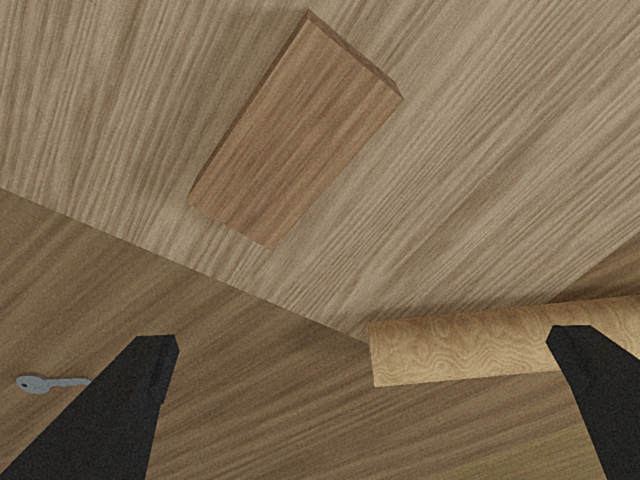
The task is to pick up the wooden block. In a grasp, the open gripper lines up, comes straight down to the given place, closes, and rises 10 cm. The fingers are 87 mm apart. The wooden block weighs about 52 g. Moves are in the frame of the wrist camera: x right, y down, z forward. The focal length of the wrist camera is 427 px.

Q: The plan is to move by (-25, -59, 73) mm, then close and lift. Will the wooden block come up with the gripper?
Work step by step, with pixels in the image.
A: Open fingertips: (176, 153) and (391, 148)
Their height above the table: 17 mm
Way in: clear.
The fingers overlap it by 6 mm from their tips.
Width at the pads: 60 mm
Once gripped, the pads press on it about 25° from head-on.
Weight: about 52 g
Center of mass: (288, 142), 1 mm horizontally from the middle of where it's gripped
The pads can hold that.
Answer: Yes

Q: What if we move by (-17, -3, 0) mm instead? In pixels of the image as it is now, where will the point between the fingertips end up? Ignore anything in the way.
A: (290, 323)

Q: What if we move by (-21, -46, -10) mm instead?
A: (267, 132)

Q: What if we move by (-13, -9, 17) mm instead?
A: (310, 291)
